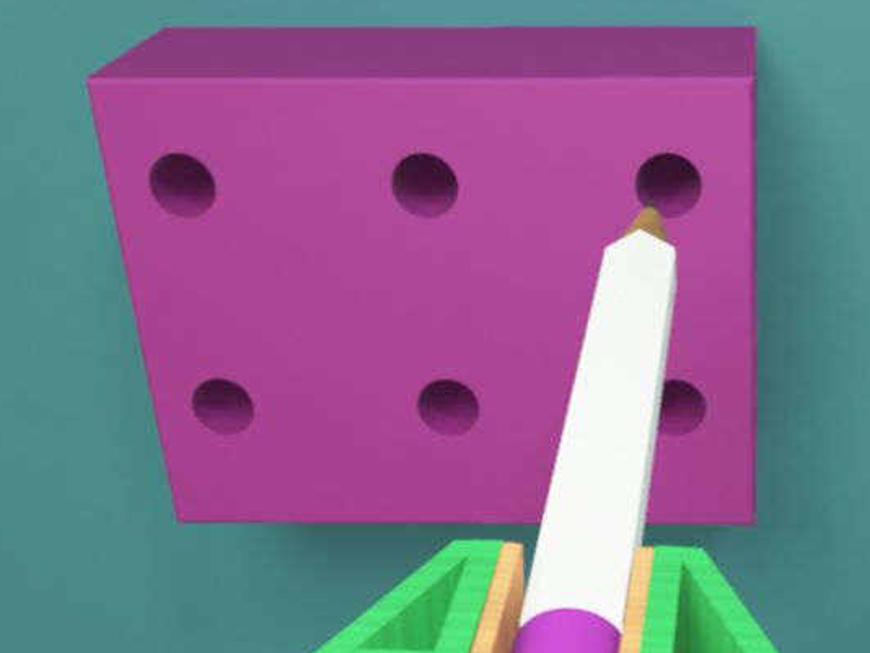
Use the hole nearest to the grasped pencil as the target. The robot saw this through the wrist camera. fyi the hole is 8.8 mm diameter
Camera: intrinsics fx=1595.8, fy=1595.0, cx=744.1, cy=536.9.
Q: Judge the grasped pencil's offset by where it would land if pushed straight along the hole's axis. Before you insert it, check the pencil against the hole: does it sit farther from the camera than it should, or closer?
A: Closer
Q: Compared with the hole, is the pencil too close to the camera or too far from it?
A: Too close
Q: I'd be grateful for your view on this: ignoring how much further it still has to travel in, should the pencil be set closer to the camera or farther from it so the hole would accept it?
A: farther
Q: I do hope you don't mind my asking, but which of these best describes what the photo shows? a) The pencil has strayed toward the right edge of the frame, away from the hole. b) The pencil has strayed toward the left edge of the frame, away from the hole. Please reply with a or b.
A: b
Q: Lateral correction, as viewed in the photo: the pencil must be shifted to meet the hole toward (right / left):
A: Right
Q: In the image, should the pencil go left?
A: No
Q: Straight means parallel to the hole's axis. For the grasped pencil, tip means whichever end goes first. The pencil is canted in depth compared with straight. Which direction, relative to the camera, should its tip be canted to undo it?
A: Away from the camera
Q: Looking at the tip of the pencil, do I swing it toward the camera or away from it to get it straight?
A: Away
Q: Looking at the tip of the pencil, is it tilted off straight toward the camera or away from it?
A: Toward
